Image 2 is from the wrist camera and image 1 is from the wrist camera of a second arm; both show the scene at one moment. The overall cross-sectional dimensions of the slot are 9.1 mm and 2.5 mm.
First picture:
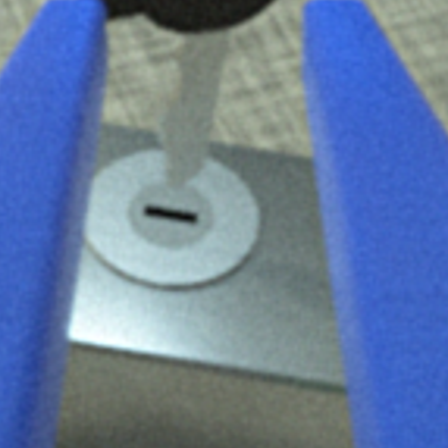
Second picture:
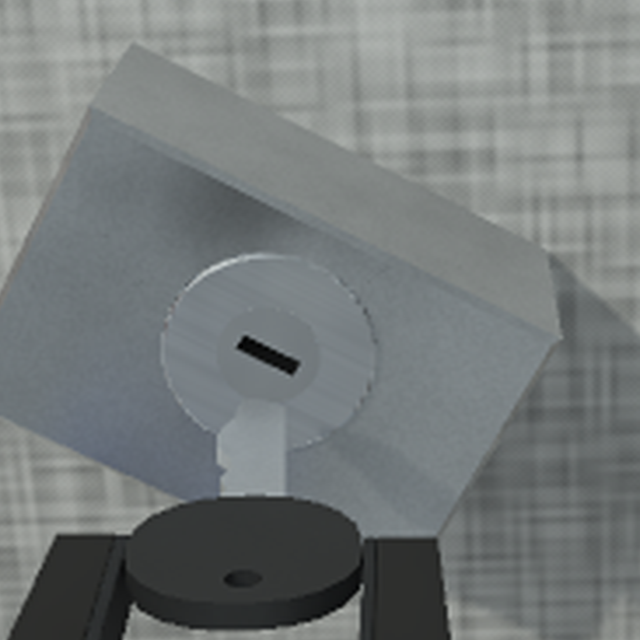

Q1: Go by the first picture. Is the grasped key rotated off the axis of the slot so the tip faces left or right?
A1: Left
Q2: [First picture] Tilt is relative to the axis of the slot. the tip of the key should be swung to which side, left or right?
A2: right
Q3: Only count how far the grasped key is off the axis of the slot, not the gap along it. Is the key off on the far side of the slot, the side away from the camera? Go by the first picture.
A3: No
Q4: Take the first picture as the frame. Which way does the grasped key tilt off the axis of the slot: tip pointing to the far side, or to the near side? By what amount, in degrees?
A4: 6° to the near side
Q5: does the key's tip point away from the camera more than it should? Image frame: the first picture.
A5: no
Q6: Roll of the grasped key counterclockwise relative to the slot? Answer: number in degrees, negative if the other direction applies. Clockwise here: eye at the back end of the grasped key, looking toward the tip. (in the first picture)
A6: 27
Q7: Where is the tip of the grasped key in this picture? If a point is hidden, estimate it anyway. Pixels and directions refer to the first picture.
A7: (174, 182)
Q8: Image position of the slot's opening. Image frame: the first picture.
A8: (170, 214)
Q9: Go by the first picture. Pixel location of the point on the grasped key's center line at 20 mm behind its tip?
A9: (190, 88)
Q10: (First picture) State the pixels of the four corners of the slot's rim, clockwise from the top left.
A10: (145, 204), (198, 213), (196, 224), (143, 215)
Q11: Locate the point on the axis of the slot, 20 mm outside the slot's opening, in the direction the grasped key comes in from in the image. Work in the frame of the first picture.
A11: (180, 132)
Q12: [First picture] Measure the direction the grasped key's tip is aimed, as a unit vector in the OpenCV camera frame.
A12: [-0.14, 0.82, 0.56]
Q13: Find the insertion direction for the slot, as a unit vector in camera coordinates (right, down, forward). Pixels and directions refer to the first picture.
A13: [-0.09, 0.76, 0.64]
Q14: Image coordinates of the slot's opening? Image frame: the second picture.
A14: (268, 355)
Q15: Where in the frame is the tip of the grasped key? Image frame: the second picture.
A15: (252, 406)
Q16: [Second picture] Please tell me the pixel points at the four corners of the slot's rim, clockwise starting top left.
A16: (243, 334), (301, 362), (293, 376), (235, 348)
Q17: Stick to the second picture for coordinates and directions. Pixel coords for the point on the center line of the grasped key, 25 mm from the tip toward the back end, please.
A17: (248, 482)
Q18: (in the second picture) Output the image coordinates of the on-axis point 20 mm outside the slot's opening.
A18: (254, 419)
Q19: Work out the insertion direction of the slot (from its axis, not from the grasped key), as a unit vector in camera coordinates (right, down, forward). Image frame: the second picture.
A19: [0.01, -0.35, 0.94]
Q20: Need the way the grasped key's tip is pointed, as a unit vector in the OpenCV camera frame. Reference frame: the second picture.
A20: [-0.07, -0.27, 0.96]
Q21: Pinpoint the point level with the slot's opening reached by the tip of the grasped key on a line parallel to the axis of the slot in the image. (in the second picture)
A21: (260, 371)
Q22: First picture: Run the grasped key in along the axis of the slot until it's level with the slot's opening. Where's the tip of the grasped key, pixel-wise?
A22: (168, 227)
